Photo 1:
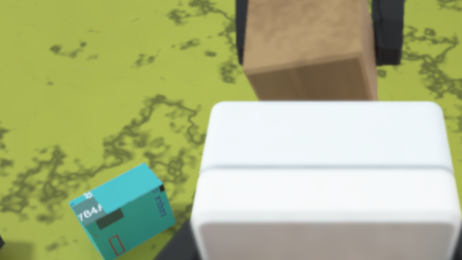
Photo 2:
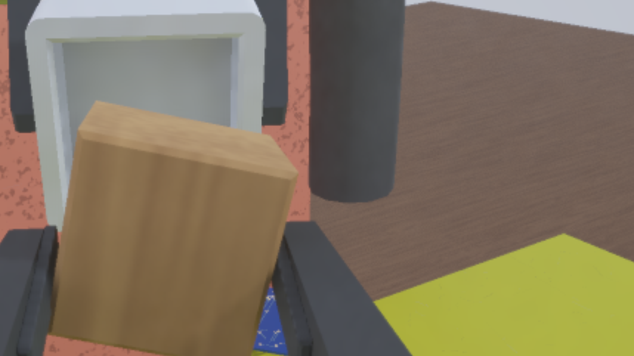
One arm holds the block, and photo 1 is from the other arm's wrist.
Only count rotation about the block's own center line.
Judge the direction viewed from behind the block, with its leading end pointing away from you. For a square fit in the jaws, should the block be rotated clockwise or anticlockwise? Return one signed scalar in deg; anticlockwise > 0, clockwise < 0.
13
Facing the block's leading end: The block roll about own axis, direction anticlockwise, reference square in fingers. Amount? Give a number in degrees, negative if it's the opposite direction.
13
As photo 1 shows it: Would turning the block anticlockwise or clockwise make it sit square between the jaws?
clockwise
